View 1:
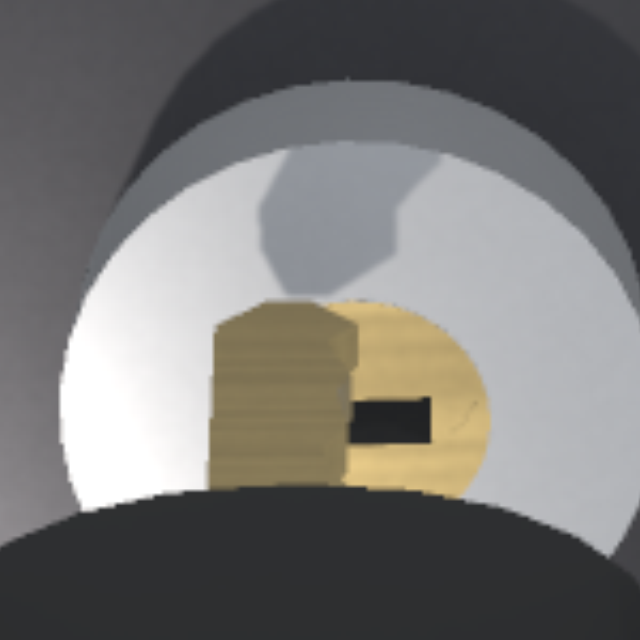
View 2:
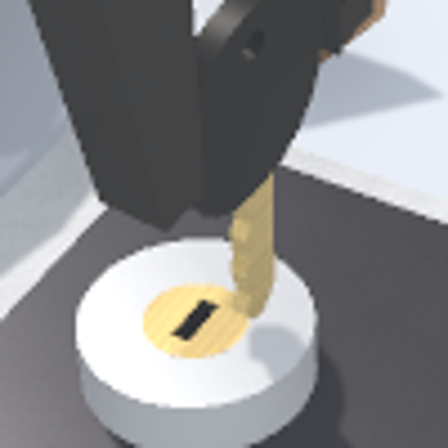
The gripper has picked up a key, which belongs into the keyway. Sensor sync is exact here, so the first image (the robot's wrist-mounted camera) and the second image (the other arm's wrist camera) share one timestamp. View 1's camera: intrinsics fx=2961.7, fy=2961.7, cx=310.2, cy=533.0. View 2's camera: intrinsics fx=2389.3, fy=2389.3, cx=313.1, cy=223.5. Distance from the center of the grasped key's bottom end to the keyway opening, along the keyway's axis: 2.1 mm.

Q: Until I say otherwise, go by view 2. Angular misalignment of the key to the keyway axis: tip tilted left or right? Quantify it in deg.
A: 1° left

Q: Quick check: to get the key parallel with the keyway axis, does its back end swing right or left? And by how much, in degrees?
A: 1° left

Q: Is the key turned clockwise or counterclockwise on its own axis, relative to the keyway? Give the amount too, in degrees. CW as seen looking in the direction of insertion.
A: 3° clockwise

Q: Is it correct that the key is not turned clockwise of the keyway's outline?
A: No

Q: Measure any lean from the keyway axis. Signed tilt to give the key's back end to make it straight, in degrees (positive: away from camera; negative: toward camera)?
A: +4°

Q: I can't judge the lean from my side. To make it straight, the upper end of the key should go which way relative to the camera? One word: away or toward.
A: away

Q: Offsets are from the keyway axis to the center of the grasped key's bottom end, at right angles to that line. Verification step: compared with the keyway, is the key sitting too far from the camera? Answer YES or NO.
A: NO

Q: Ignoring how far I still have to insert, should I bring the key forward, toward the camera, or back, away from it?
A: I should bring it back.

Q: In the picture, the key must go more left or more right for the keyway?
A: More left

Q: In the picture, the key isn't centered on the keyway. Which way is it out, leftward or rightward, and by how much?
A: Rightward, 6.9 mm
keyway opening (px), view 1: (357, 422)
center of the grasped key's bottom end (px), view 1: (289, 322)
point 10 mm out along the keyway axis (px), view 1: (353, 520)
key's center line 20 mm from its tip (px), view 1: (291, 504)
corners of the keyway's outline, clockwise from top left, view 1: (282, 402), (430, 397), (432, 442), (286, 448)
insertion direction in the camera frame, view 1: [0.03, -0.48, 0.88]
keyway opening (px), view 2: (195, 320)
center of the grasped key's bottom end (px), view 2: (252, 311)
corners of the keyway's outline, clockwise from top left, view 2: (202, 299), (219, 305), (188, 342), (171, 335)
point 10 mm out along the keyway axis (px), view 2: (190, 259)
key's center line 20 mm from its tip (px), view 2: (247, 192)
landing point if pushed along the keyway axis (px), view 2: (253, 323)
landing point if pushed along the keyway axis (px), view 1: (291, 304)

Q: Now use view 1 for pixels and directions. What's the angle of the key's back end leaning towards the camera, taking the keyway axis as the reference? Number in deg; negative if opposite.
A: 3
